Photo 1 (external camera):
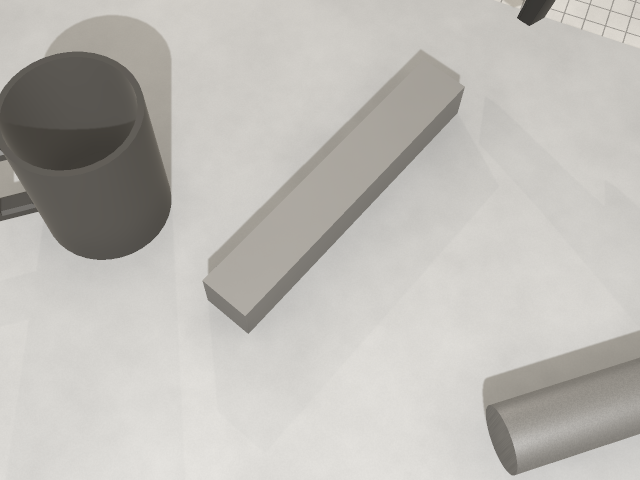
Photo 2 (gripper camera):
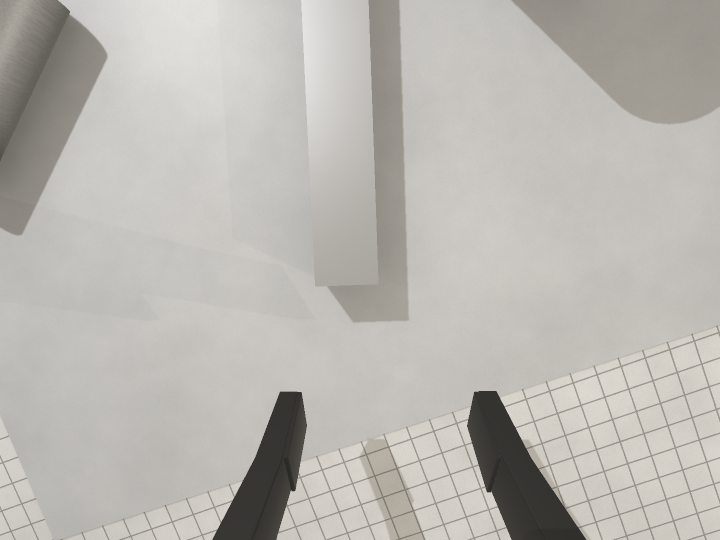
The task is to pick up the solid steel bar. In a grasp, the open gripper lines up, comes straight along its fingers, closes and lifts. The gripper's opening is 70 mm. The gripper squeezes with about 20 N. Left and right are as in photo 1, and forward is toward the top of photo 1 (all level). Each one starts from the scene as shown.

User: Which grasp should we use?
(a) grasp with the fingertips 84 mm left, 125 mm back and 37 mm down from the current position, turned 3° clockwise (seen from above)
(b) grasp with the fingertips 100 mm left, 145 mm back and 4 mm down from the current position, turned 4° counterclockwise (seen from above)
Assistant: (a)

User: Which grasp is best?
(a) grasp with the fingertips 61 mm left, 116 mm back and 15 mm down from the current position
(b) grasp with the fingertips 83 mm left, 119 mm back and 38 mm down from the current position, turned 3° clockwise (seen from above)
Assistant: (b)

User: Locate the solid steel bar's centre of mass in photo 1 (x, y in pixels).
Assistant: [340, 189]
